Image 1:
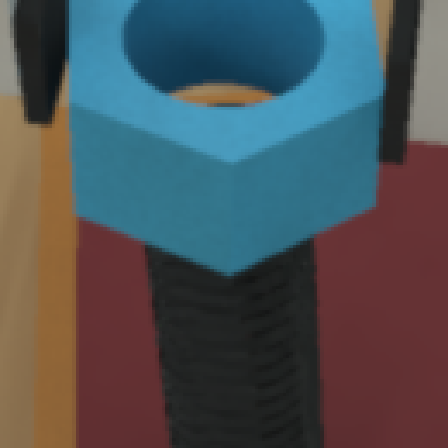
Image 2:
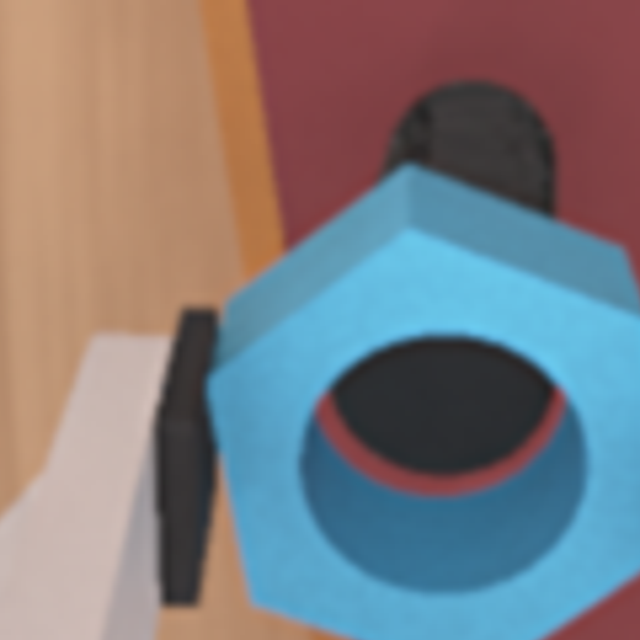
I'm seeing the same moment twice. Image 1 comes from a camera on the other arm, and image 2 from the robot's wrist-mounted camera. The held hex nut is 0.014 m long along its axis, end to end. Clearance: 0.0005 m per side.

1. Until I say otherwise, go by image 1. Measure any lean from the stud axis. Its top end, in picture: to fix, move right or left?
left
